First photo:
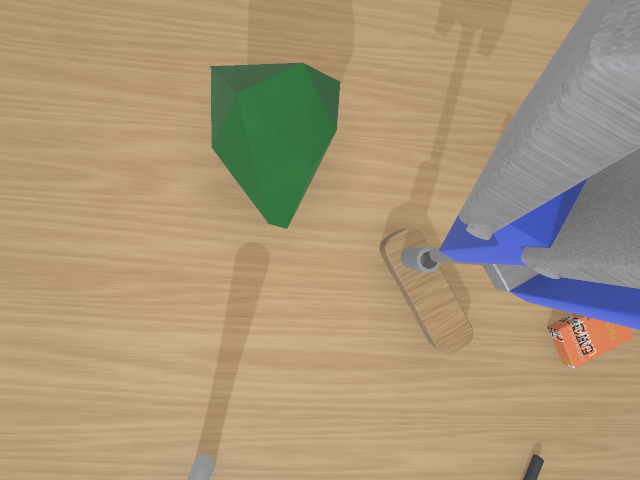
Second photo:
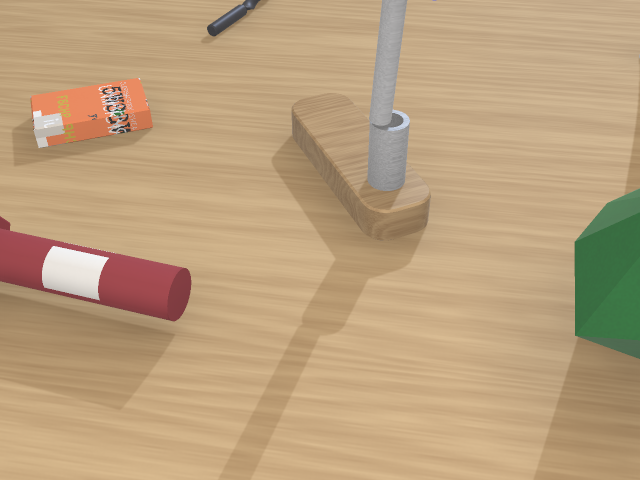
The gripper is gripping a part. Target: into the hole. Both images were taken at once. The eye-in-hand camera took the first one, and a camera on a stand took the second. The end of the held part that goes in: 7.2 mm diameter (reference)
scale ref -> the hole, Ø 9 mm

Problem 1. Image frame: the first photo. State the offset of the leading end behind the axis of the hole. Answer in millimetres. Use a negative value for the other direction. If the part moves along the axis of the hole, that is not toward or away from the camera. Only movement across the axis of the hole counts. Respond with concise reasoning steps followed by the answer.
The first photo: leading end at (435, 254), hole at (429, 260)
The second photo: leading end at (379, 122), hole at (389, 119)
Let g be the gap along the axis, d the offset away from the first photo's camera, and s the offset downward in the first photo
s ≈ -3.0 mm
In the first photo it looks 2.8 mm out along the axis: 0.41 g + 0.91 d + 0.02 s = 2.8
In the second photo it looks -0.9 mm out along the axis: 0.85 g + 0.05 d + 0.53 s = -0.9
Solving: g = 0.6 mm, d = 2.9 mm
So: 2.9
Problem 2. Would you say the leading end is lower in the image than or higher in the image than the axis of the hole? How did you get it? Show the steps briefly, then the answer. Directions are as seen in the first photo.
Leading end at (435, 254), hole at (429, 260)
Gap along the axis ≈ 0.6 mm
Pushed straight in, it lands at (435, 254)
Its miss has a component of 5.8 px toward the top of the picture
Scale that way ≈ 1.96 px/mm
Offset = 5.8 / 1.96 = 3.0 mm
So: higher
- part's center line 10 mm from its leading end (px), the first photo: (443, 255)
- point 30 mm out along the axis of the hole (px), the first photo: (460, 264)
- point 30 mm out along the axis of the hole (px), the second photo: (394, 34)
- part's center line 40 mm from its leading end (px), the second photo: (393, 6)
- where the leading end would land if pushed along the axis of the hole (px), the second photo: (379, 123)
